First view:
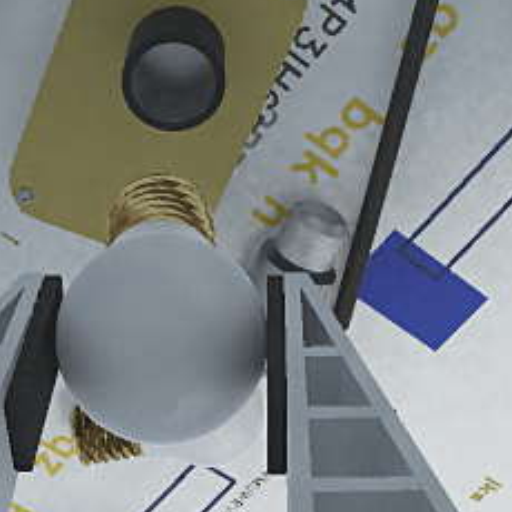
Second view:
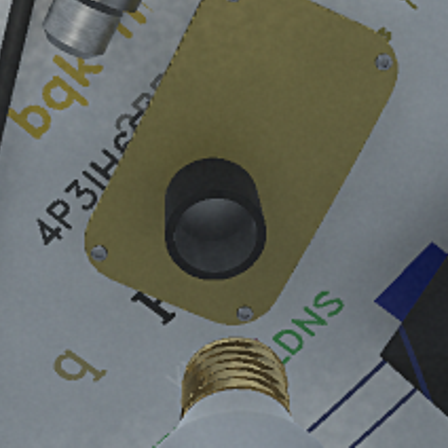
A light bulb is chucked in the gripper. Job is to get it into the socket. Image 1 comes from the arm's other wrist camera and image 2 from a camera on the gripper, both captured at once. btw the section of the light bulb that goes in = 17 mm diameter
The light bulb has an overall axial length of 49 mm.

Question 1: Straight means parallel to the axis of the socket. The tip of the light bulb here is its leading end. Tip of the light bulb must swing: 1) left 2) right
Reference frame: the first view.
2
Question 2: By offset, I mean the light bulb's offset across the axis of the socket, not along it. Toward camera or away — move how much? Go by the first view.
0.9 mm toward the camera.
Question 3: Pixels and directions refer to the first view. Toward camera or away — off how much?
0.9 mm away from the camera.
